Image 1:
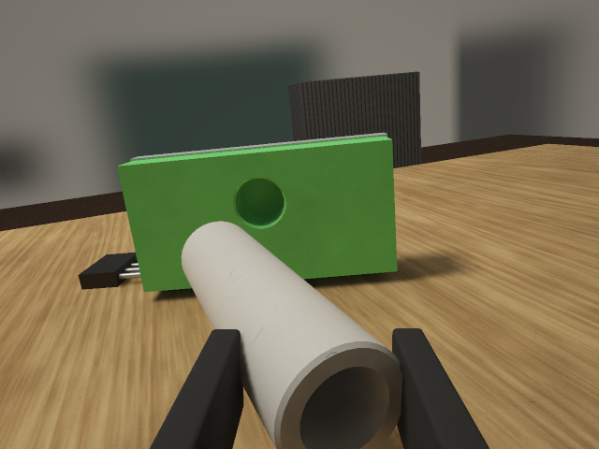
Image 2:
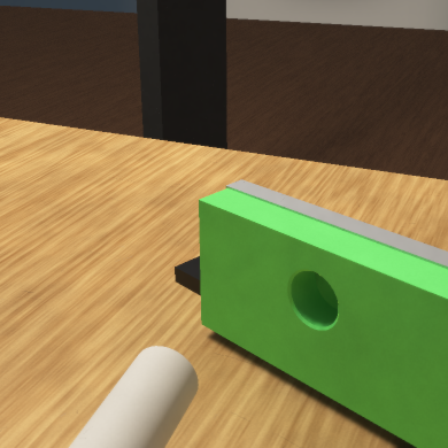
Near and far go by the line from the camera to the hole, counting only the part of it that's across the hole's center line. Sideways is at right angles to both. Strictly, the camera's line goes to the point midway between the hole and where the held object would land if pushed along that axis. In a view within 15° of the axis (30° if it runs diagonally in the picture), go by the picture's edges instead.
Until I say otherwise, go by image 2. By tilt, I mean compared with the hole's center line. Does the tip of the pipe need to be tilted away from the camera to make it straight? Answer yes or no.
no
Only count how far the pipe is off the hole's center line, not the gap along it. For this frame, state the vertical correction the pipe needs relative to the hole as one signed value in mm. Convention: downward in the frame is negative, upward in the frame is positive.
-3.3 mm
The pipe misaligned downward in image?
No
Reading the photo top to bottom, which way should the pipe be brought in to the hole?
Toward the bottom
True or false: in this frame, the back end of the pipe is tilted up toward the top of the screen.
False
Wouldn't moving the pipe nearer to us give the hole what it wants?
Yes
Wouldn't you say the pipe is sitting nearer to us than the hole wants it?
No
